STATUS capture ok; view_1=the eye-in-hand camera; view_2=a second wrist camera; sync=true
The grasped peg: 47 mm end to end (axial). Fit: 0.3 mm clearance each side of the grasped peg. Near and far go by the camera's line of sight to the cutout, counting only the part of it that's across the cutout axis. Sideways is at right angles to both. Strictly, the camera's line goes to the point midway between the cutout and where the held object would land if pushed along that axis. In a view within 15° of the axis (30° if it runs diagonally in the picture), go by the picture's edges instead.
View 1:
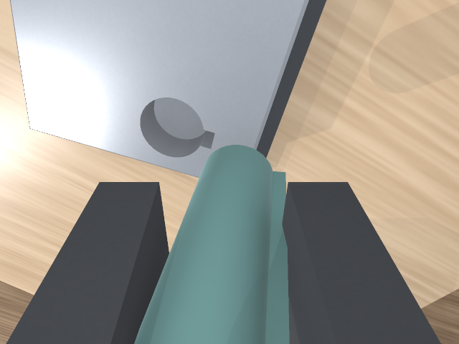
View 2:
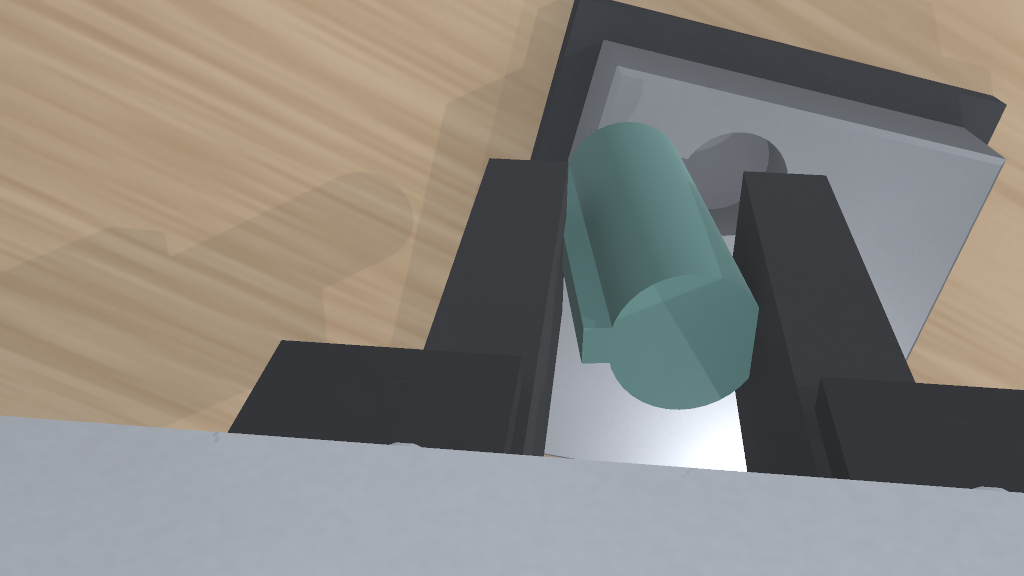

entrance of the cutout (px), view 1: (171, 129)
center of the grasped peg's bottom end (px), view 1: (237, 175)
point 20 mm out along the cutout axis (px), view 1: (144, 169)
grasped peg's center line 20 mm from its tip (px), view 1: (225, 232)
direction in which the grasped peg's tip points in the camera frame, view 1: [0.15, -0.54, 0.82]
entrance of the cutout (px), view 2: (732, 185)
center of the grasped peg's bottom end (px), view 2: (624, 177)
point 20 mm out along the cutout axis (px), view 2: (766, 237)
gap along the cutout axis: 11.0 mm
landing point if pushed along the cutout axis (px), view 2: (613, 151)
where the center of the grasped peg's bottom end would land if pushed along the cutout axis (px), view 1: (242, 153)
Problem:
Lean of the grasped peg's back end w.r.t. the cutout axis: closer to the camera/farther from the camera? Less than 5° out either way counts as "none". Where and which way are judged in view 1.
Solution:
none
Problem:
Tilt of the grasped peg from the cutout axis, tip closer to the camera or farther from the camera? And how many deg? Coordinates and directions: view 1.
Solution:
1° farther
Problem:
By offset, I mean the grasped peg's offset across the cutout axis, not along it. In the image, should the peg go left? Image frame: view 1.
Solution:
Yes
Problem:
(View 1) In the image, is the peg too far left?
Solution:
No
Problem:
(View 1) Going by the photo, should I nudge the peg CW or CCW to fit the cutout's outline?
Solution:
Nudge it 13° CW.
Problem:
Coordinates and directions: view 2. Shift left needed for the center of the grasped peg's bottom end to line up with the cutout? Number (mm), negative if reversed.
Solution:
-14.0
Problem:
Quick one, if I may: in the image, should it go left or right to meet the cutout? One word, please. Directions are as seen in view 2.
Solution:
right
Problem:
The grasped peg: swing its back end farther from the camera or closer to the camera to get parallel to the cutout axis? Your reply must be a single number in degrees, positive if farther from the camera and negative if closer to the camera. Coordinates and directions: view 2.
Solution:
-1
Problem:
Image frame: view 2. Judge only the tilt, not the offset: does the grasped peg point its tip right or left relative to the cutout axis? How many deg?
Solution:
1° right
